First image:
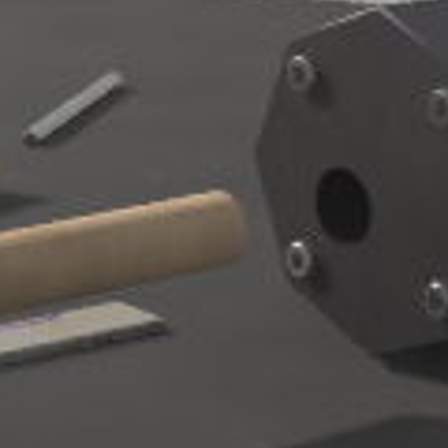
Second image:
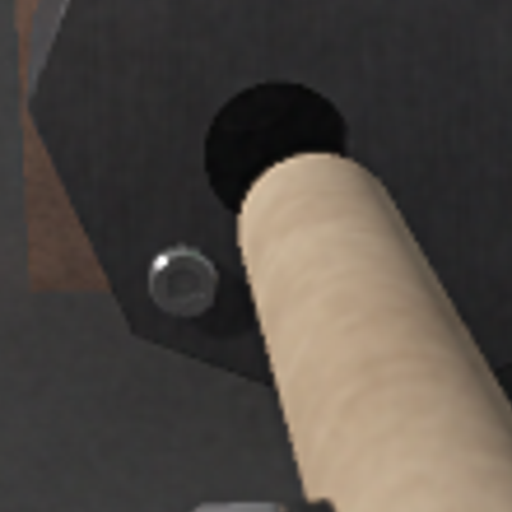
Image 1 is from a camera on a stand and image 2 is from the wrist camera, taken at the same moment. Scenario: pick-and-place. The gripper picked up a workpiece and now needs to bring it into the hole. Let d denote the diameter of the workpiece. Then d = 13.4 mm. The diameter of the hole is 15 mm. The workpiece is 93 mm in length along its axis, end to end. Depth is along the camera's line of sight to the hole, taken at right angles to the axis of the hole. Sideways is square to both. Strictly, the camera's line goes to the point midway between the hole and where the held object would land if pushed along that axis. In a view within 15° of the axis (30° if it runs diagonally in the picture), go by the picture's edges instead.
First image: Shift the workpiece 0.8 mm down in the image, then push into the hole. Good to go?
Yes. It's already straight, so go ahead.
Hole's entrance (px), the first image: (343,207)
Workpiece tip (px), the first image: (223,228)
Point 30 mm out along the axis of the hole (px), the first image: (220,233)
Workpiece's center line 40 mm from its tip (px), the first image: (38,266)
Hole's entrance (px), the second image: (279,155)
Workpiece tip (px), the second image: (318,232)
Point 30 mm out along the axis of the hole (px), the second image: (321,244)
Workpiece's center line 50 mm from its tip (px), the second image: (422,483)
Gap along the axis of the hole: 29.3 mm
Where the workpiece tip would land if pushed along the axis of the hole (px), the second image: (278,147)
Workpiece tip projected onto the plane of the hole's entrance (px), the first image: (342,202)
